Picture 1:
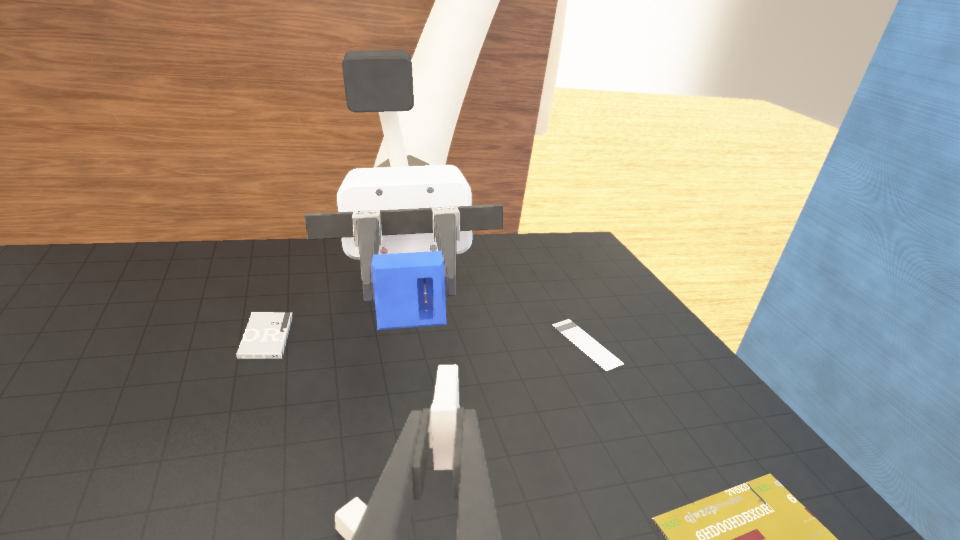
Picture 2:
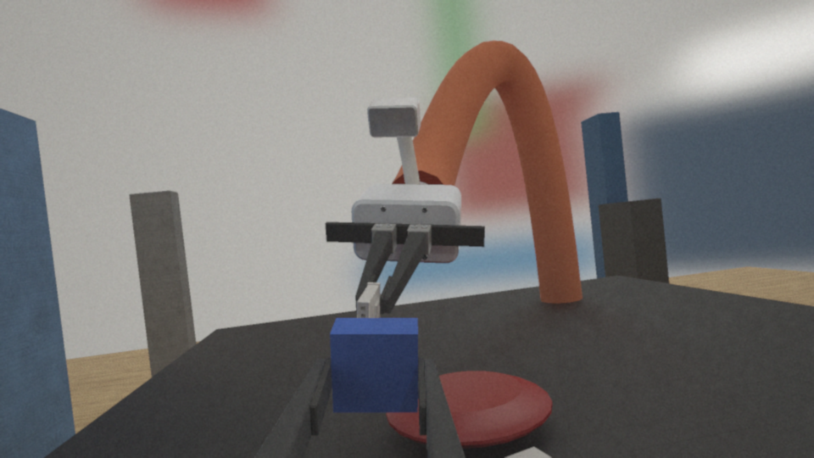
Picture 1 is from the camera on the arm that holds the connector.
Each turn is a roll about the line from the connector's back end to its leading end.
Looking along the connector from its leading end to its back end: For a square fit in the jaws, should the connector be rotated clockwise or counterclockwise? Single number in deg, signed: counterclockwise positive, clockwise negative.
0

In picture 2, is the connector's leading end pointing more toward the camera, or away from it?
toward

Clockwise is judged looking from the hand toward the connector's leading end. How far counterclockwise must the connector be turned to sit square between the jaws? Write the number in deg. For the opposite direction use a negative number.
0
